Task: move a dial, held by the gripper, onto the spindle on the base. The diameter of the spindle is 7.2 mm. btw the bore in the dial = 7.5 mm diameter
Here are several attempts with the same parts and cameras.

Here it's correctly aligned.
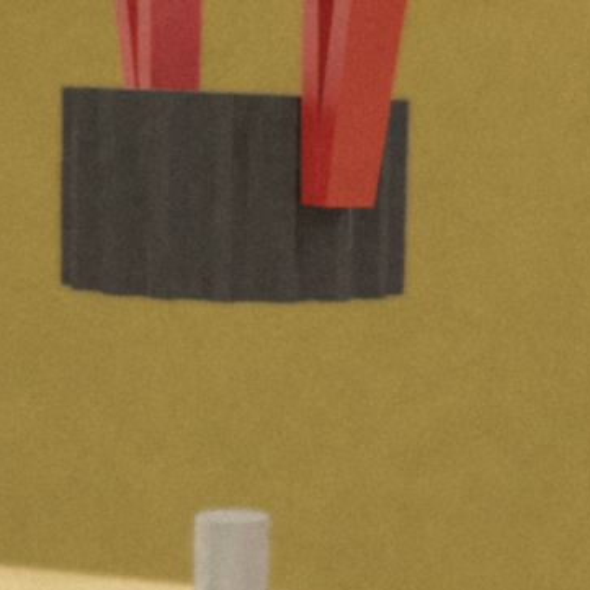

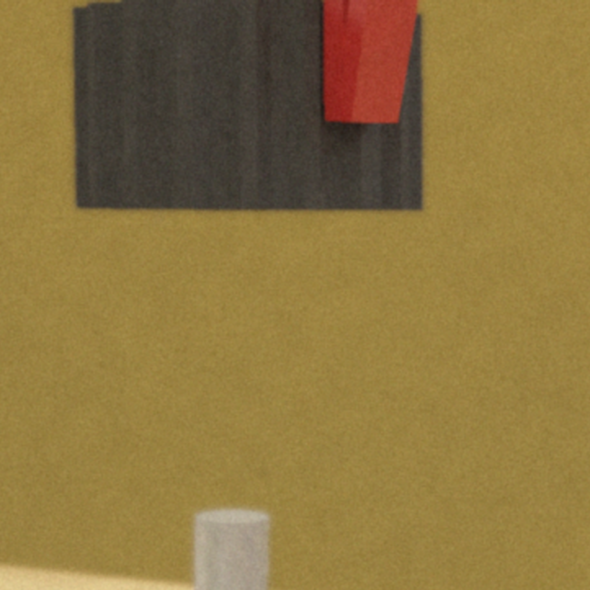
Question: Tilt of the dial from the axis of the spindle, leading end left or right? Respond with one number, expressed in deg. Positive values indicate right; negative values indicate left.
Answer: 1

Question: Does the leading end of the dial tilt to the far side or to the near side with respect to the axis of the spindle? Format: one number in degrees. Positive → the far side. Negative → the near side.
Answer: -4

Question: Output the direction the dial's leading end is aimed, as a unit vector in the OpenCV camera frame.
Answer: [0.00, 1.00, 0.07]

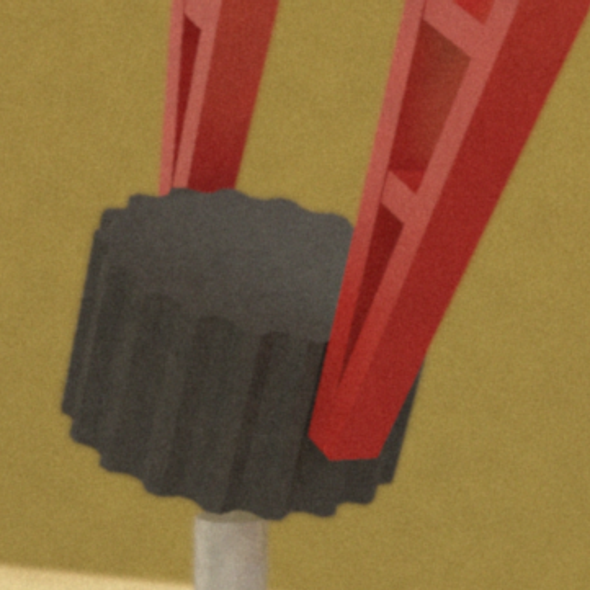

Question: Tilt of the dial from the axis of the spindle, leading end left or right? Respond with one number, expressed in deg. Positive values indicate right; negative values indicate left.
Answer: -10

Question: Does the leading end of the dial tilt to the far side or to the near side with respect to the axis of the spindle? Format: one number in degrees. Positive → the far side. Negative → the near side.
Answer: 19

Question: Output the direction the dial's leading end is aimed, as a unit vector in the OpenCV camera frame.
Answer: [-0.27, 0.87, 0.40]

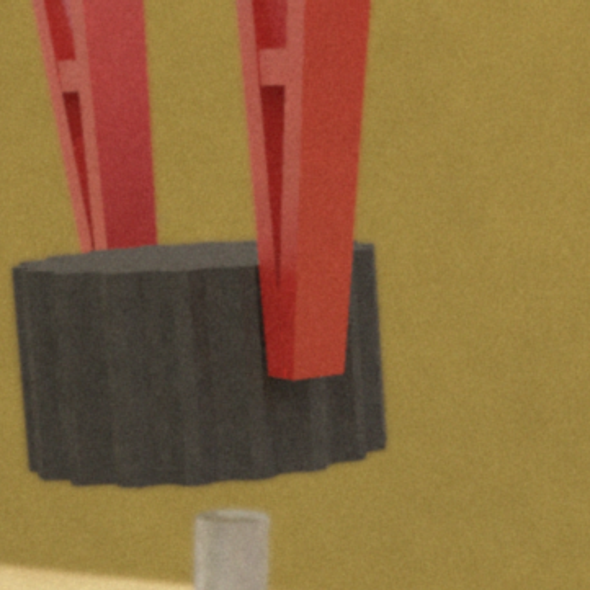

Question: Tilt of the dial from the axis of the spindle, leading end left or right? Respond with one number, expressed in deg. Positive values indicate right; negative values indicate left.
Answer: 5

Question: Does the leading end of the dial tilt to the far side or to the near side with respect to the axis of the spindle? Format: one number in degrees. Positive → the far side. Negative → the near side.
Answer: 0

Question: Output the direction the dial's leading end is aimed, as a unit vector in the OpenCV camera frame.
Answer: [0.04, 0.99, 0.15]

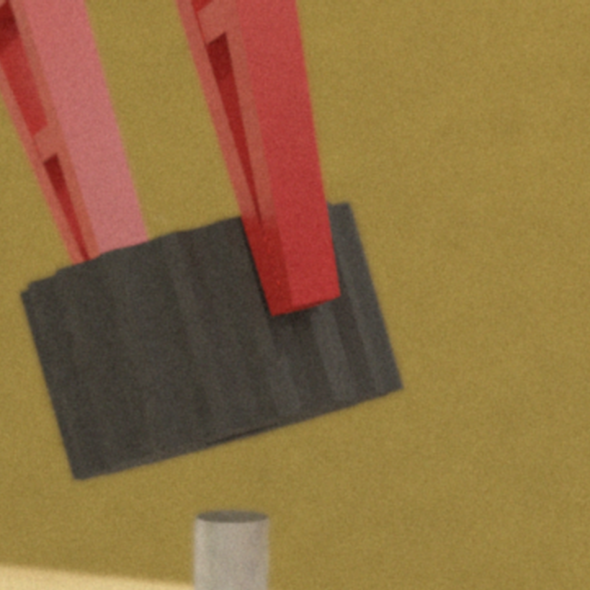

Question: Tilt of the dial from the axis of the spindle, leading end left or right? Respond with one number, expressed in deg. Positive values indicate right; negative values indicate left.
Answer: 17

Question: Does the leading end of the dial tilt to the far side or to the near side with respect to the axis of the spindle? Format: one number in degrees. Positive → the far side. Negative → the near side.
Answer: -11

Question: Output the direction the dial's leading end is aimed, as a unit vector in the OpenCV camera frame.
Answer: [0.28, 0.96, 0.00]

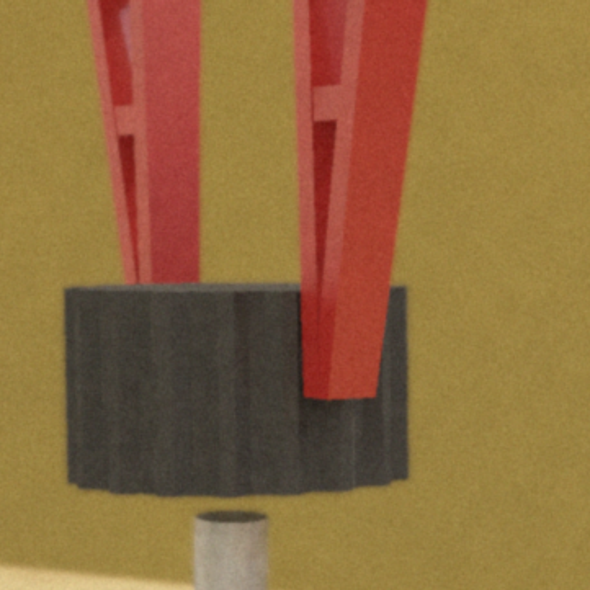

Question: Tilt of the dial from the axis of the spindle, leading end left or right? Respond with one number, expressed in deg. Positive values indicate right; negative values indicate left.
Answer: 2

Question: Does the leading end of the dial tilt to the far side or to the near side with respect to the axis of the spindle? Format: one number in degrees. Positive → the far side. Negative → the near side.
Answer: -3

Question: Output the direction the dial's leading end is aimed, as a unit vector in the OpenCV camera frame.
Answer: [0.00, 1.00, 0.07]

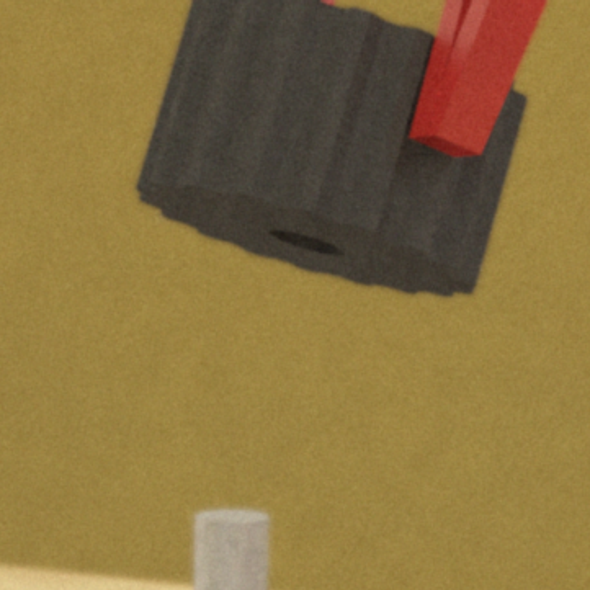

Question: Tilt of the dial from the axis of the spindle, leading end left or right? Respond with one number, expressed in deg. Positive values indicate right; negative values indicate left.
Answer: -15

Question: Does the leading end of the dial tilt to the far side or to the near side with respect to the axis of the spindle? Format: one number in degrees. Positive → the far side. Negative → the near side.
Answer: -14

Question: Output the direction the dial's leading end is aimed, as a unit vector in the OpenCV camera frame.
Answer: [-0.25, 0.96, -0.15]
